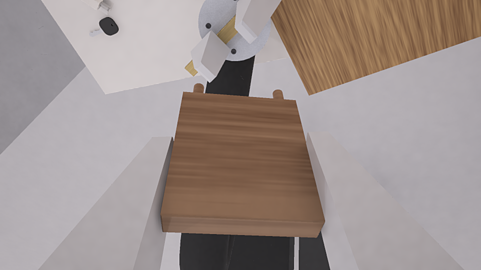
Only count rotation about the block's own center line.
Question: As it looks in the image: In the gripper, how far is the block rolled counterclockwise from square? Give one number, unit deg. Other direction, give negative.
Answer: -8
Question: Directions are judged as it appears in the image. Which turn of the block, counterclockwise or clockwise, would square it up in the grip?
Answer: counterclockwise
